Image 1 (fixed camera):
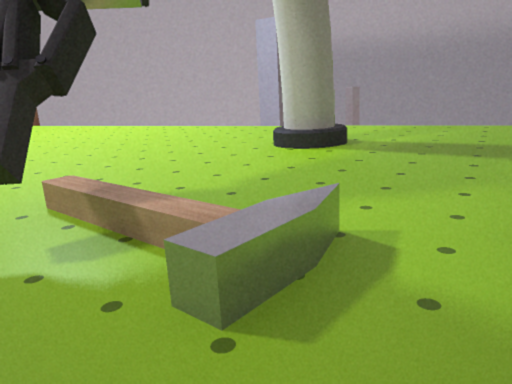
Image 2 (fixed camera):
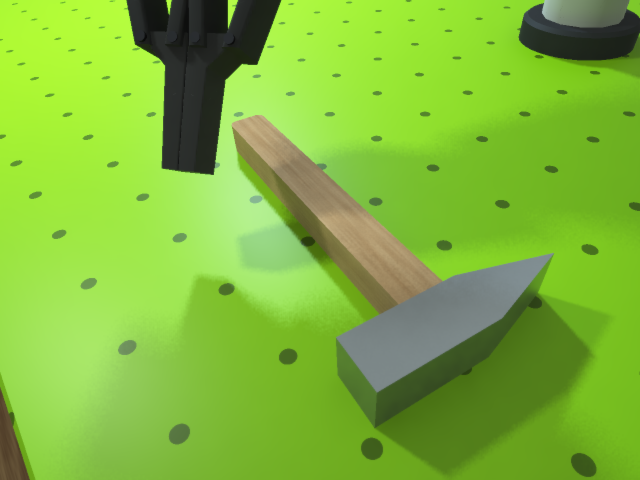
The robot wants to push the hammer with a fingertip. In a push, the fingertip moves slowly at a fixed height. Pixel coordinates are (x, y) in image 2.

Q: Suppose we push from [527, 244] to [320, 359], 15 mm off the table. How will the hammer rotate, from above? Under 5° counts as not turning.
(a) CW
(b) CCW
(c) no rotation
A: b
